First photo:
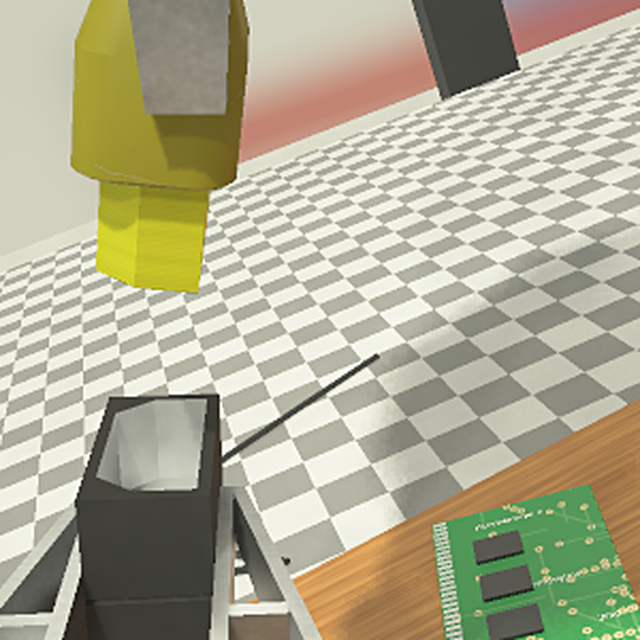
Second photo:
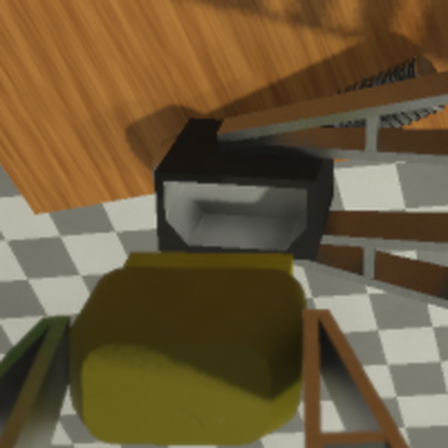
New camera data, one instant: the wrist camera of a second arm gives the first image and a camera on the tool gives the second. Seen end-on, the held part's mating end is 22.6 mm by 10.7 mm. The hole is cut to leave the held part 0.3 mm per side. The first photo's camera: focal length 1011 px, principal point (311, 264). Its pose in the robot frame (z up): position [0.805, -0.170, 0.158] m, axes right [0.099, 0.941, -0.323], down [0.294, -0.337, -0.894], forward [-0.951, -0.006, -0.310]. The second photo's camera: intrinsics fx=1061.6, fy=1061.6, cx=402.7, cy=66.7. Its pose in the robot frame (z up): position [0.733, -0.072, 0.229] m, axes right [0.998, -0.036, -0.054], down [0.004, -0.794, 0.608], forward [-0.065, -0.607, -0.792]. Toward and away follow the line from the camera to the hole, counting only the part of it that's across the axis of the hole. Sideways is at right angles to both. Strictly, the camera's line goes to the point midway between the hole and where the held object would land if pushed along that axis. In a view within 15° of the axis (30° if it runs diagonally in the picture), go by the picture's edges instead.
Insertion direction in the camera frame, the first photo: [0.02, 0.95, 0.30]
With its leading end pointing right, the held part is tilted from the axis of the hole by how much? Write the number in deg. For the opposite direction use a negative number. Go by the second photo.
-2
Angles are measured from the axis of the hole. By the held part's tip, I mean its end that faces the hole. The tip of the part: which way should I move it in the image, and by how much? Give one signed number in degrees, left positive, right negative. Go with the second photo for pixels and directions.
-2°
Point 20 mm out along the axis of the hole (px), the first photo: (143, 283)
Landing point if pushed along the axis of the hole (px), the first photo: (167, 449)
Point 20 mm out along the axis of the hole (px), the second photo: (206, 280)
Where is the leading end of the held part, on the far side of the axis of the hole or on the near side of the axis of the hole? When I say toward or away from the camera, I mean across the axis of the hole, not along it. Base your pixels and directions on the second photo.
Near side
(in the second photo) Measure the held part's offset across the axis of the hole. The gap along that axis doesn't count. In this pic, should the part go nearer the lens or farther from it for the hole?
Farther
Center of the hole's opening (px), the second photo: (235, 216)
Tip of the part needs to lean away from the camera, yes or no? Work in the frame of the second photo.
No
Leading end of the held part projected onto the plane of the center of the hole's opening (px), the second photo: (248, 207)
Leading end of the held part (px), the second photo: (213, 288)
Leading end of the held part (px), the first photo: (155, 248)
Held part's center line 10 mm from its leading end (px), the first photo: (160, 162)
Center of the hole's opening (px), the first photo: (154, 441)
